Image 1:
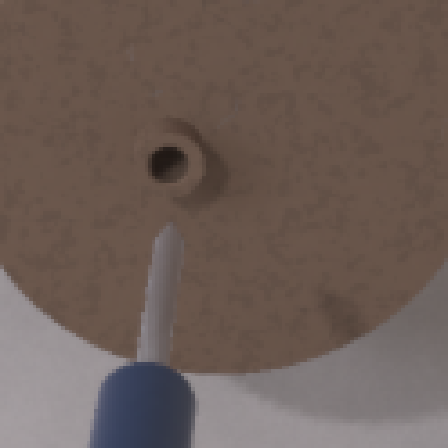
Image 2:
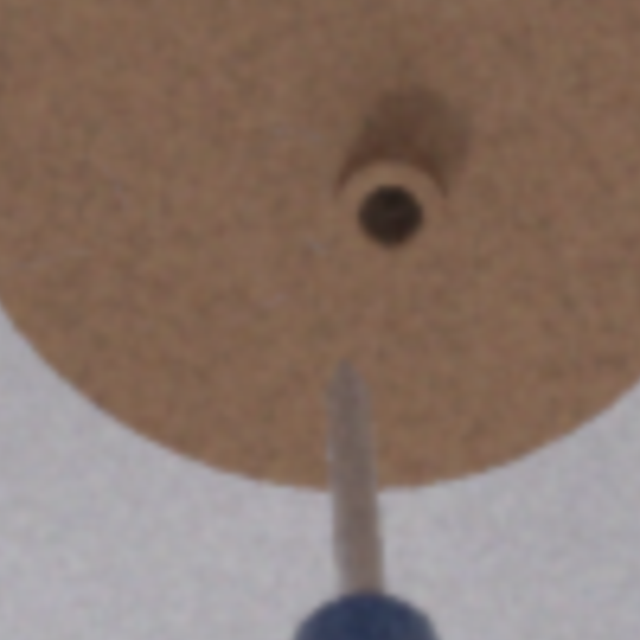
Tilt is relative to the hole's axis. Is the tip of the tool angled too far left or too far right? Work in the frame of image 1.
Too far right
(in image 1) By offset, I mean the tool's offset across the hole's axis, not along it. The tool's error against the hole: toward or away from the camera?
Toward
